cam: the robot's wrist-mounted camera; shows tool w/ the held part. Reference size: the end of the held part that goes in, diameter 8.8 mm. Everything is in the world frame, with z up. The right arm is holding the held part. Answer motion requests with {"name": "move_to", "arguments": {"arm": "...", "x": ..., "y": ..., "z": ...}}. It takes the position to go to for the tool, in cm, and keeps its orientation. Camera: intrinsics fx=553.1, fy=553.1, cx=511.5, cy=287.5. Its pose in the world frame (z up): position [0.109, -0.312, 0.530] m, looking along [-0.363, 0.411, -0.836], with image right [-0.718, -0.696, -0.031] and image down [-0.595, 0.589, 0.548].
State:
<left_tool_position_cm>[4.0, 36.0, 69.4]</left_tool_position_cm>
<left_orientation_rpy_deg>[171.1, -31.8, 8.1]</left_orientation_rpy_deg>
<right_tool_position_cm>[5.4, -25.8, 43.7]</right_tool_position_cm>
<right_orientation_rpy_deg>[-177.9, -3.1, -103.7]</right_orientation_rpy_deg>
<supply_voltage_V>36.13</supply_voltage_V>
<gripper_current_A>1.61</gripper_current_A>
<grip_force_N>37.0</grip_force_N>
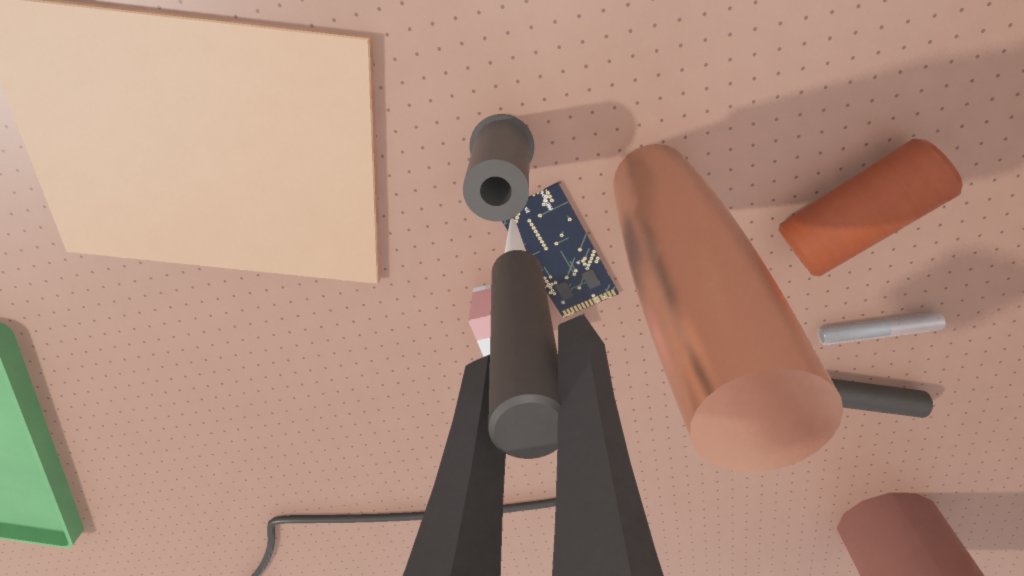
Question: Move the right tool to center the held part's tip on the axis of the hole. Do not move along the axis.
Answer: {"name": "move_to", "arguments": {"arm": "right", "x": 6.6, "y": -26.1, "z": 43.7}}
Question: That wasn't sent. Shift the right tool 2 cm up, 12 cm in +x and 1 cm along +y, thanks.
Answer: {"name": "move_to", "arguments": {"arm": "right", "x": 17.4, "y": -24.8, "z": 45.7}}
